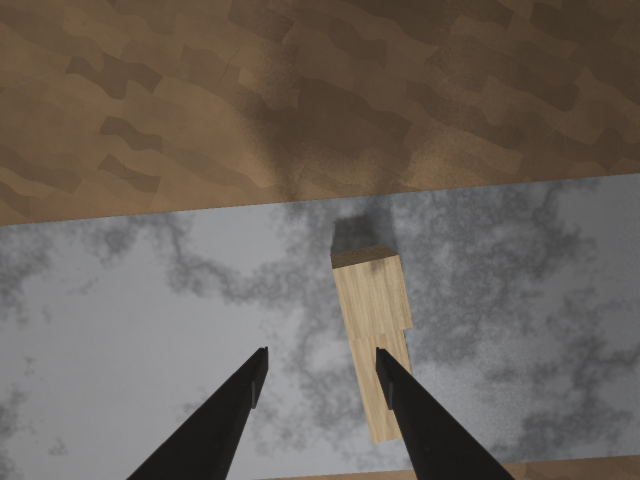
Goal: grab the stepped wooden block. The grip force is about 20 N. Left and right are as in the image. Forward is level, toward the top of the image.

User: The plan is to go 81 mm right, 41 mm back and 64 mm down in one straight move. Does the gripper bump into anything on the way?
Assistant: No.
